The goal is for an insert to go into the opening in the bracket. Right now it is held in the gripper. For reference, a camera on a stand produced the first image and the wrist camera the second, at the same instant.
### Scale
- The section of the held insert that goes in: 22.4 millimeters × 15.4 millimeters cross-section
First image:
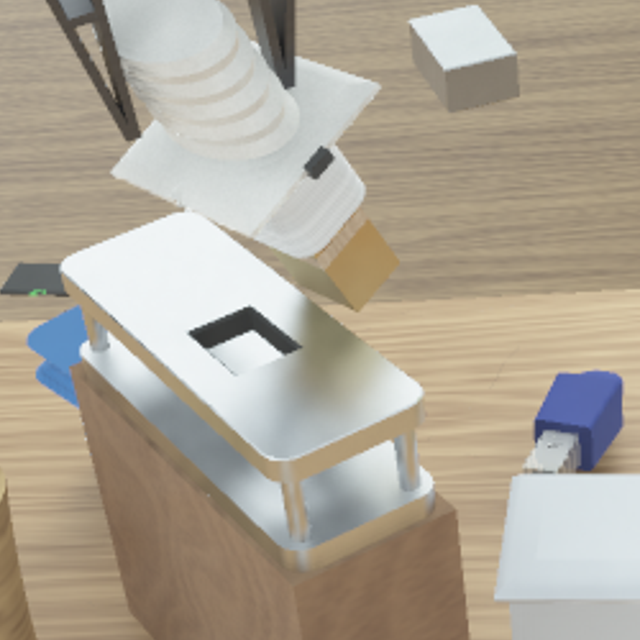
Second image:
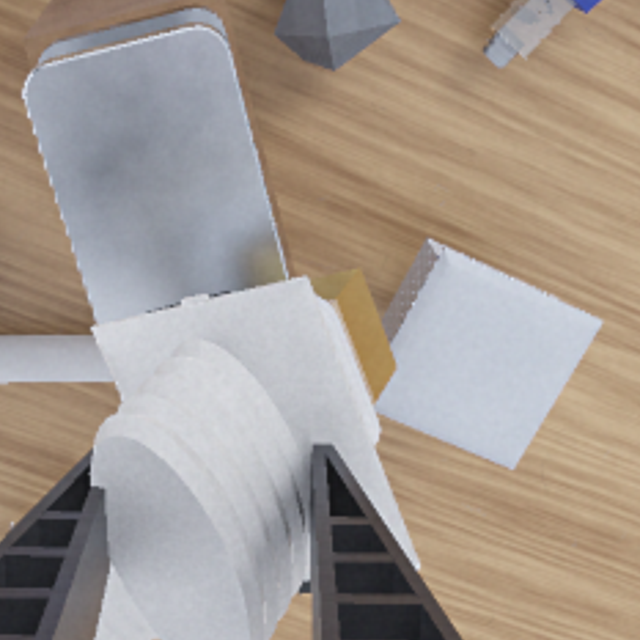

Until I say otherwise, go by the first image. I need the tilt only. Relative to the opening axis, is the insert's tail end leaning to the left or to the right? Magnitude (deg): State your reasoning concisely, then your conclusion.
Tip at [350, 275]
50 mm back along its center line: [237, 127]
If it were straight, that would be at [323, 73]
The difference has a component of 93.5 px to the left
At about 4.66 px/mm, that's 93.5 / 4.66 = 20.1 mm
Its tail end leans asin(20.1 / 50) = 24° that way, so its tip points to the right
Answer: 24 deg left

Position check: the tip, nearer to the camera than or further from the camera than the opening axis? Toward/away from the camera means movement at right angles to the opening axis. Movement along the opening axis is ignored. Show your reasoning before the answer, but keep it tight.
The first image: tip at [350, 275], opening at [243, 339]
The second image: tip at [346, 323], opening at [203, 355]
Let g be the gap along the axis, d the offset away from the first image's camera, and s the offset to the right in the first image
s ≈ 26.6 mm
In the first image it looks 10.1 mm out along the axis: 0.85 g + 0.52 d - 0.02 s = 10.1
In the second image it looks -5.0 mm out along the axis: 0.4 g - 0.89 d + 0.21 s = -5.0
Solving: g = 4.1 mm, d = 13.7 mm
Answer: further

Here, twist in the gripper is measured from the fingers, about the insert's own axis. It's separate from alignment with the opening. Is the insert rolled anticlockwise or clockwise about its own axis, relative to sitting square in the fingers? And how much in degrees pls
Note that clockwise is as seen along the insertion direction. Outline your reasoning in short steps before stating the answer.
Across its tip, its midline runs from [330, 299] to [370, 252]
Square in the fingers, that would run from [324, 294] to [376, 257]
So it's rolled about 24° anticlockwise
Answer: 24 deg anticlockwise

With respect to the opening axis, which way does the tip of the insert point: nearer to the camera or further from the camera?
further

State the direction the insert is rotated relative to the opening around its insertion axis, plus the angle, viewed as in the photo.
counterclockwise, 8°

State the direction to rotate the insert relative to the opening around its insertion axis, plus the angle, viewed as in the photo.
clockwise, 8°
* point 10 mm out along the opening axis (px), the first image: [236, 302]
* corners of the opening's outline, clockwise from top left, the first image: [190, 332], [249, 307], [297, 347], [237, 373]
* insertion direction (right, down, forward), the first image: [0.13, 0.74, 0.66]
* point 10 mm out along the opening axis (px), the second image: [204, 375]
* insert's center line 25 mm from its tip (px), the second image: [303, 381]
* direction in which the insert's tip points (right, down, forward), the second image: [0.35, -0.42, 0.84]
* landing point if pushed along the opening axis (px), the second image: [343, 316]
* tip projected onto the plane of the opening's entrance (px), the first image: [352, 291]
